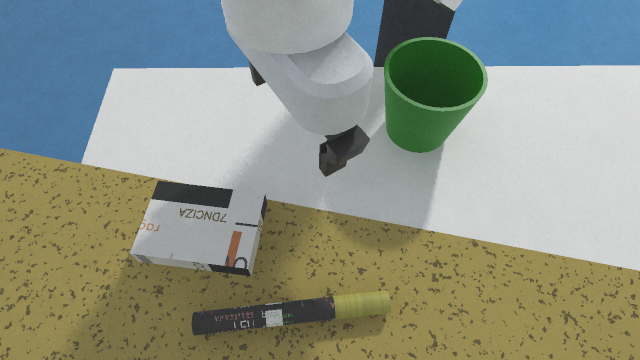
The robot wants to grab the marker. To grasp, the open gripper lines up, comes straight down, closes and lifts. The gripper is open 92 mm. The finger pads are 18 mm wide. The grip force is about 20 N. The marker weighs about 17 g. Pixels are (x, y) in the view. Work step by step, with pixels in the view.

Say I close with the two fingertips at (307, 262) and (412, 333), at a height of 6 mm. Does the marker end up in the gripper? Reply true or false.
Way in: clear.
The fingers overlap it by 10 mm from their tips.
Width at the pads: 36 mm
Once gripped, the pads press on it head-on.
Weight: about 17 g
Center of mass: (293, 312), 55 mm horizontally from the middle of where it's gripped
The pads can hold that.
Answer: true
